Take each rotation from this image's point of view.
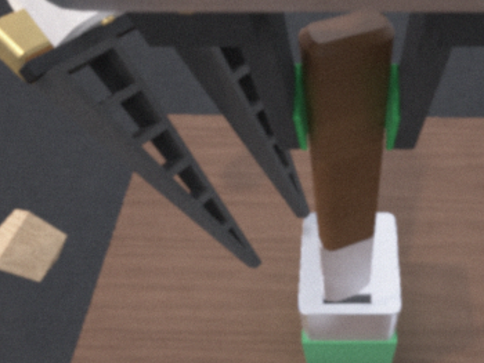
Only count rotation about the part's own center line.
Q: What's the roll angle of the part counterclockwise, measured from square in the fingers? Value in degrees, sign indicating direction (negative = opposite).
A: 22
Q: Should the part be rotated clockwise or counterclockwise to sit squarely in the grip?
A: Clockwise
